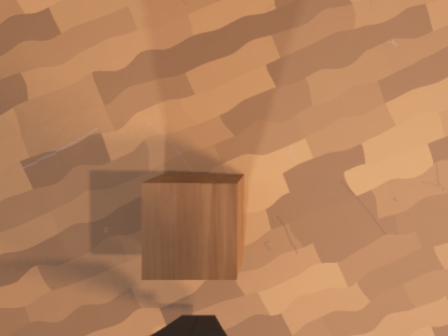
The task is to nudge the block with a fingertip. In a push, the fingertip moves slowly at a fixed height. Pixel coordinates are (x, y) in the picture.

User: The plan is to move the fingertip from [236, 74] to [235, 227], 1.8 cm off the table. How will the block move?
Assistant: It slides, and turns clockwise by about 25° (seen from above).

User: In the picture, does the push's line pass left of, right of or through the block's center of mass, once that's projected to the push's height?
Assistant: Right of it

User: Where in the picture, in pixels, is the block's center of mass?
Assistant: [197, 222]
